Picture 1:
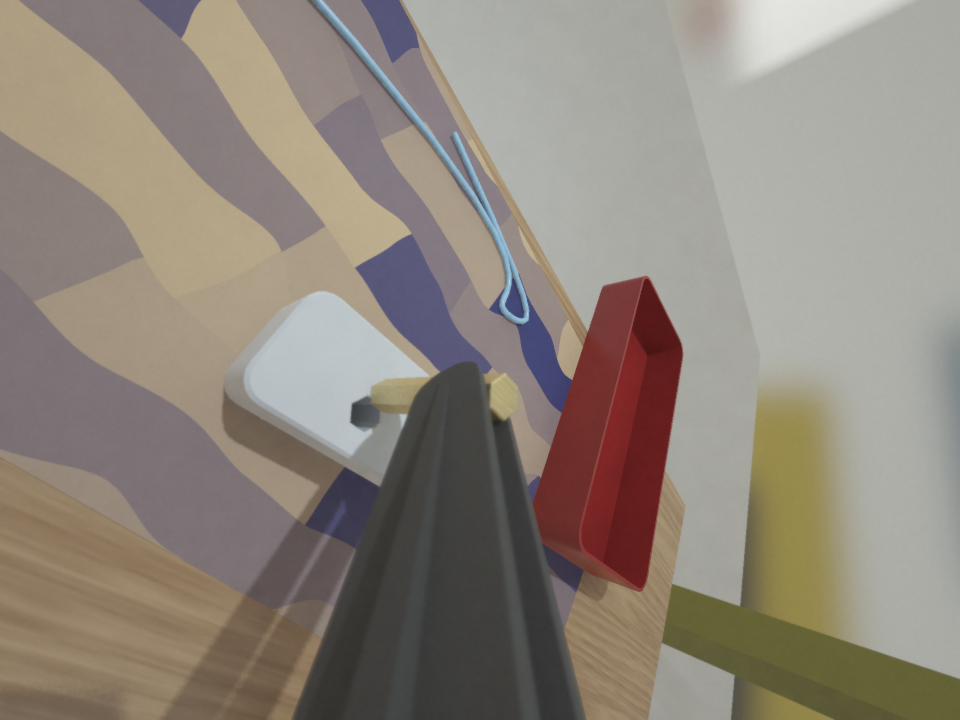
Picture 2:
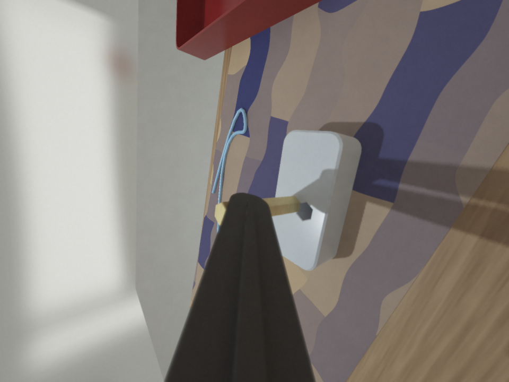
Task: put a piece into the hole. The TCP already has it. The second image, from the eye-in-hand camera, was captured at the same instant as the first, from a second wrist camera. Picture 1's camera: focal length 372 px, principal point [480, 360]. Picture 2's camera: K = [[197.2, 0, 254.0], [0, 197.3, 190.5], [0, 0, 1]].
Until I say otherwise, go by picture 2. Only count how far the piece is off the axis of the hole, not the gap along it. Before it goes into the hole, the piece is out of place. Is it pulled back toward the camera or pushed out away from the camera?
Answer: Pushed out

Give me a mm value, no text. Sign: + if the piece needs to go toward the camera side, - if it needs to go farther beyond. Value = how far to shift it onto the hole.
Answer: 8

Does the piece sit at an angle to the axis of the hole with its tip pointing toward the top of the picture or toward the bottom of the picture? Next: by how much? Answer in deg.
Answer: down, 1.4 degrees

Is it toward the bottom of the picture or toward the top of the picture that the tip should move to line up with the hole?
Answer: down

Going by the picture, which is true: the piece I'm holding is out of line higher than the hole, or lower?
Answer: higher
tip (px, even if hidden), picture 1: [384, 395]
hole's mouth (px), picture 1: [366, 413]
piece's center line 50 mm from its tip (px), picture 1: [474, 396]
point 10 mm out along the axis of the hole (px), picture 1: [380, 414]
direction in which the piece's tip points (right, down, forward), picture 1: [-0.72, 0.06, 0.69]
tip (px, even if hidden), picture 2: [293, 204]
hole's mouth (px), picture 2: [304, 211]
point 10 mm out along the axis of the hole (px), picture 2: [295, 213]
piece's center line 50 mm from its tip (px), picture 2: [239, 211]
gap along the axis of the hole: 0 mm
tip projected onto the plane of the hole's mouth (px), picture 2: [293, 204]
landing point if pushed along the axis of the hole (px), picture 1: [383, 395]
